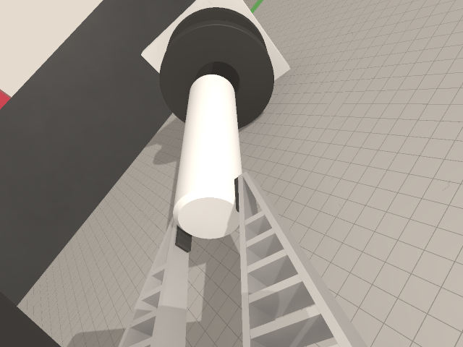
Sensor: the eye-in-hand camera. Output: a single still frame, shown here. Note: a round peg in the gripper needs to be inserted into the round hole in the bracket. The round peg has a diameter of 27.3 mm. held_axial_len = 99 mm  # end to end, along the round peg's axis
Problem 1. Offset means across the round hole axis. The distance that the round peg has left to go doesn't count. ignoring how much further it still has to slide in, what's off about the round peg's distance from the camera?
it's too far
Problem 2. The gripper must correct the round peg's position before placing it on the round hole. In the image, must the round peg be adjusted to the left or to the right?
To the right
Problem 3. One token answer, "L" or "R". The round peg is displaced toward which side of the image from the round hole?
L
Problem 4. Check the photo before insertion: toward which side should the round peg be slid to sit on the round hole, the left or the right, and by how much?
The right, 3.1 mm
